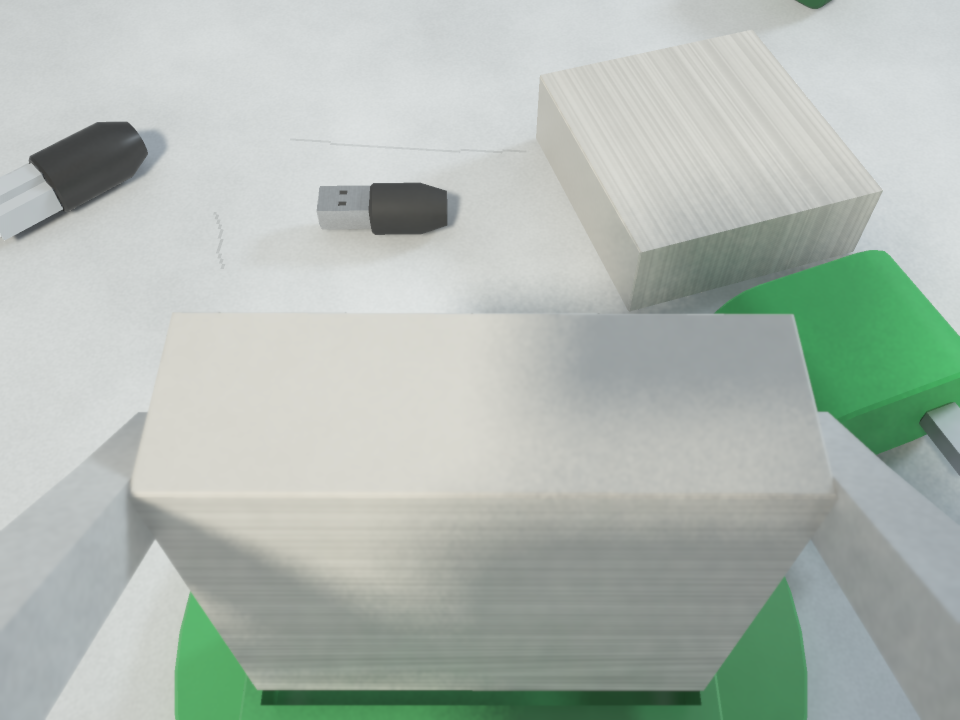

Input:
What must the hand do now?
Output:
It's lined up and straight, so slide it straight in.
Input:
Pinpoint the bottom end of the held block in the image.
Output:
[480, 619]
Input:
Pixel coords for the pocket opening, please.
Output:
[481, 630]
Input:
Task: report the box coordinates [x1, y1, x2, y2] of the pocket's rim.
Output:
[260, 562, 701, 705]
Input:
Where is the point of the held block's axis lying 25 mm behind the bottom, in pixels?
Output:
[481, 545]
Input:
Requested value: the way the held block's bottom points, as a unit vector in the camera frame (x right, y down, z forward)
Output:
[-0.01, 0.58, 0.82]
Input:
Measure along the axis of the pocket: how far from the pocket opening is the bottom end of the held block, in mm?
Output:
5.0 mm
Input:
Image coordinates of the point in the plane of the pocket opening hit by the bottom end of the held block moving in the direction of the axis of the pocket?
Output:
[480, 631]
